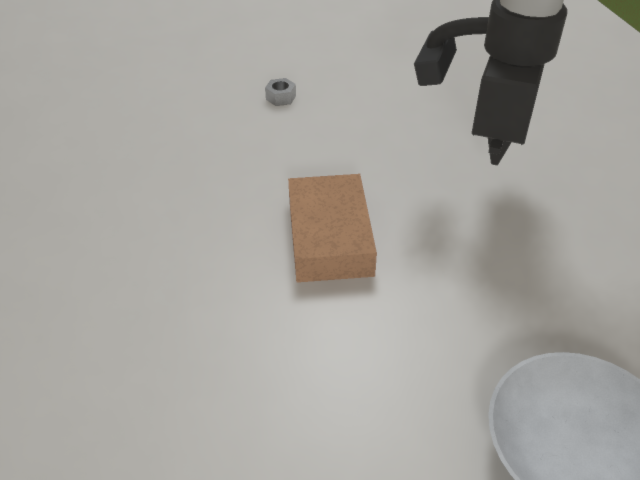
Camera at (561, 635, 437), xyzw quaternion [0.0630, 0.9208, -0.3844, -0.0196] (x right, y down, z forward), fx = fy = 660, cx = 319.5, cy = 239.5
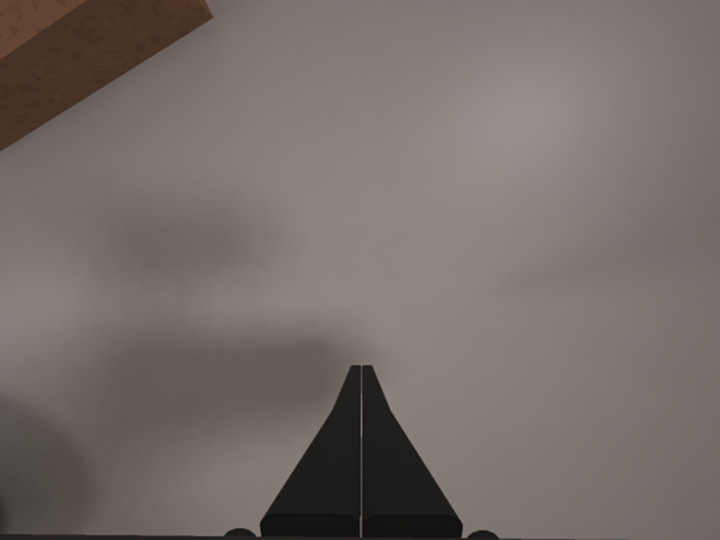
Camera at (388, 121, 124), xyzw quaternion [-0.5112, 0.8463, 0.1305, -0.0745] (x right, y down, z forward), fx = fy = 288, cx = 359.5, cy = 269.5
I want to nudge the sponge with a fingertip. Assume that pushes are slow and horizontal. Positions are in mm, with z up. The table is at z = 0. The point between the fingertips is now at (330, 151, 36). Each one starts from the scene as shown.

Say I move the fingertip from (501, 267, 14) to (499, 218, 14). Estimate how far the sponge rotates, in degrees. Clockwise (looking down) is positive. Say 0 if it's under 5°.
0

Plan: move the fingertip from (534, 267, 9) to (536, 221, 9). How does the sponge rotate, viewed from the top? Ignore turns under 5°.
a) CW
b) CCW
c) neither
a

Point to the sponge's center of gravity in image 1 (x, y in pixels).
(329, 225)
